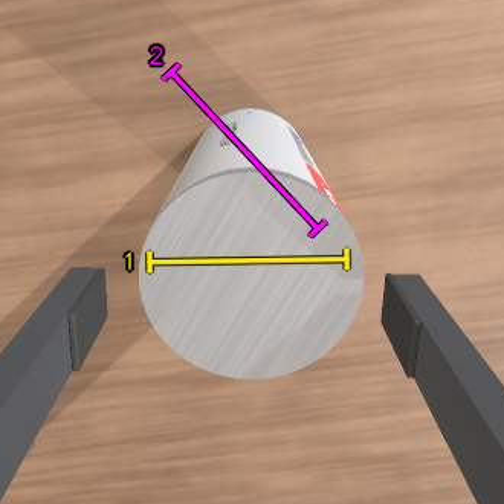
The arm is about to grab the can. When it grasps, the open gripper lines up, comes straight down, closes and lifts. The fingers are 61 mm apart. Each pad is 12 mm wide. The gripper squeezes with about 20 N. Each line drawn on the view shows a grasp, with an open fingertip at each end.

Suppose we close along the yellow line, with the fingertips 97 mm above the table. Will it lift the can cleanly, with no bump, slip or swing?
Yes.
